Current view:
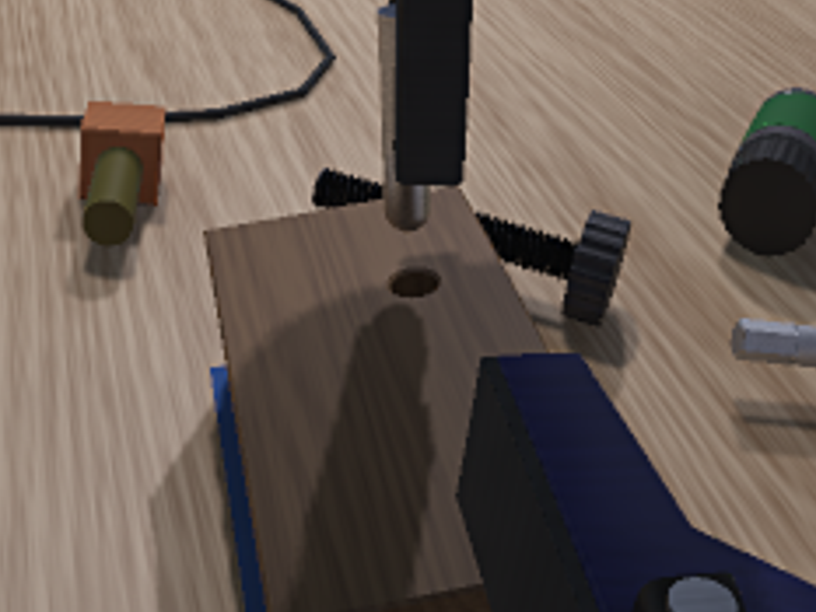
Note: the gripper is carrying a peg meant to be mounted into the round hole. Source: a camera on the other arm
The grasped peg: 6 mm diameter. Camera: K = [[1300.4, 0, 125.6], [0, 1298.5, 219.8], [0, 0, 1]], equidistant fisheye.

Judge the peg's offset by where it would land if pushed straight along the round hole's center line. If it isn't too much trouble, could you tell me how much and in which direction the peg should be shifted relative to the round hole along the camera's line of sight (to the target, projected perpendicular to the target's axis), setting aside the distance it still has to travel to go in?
2.7 mm toward the camera
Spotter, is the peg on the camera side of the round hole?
No
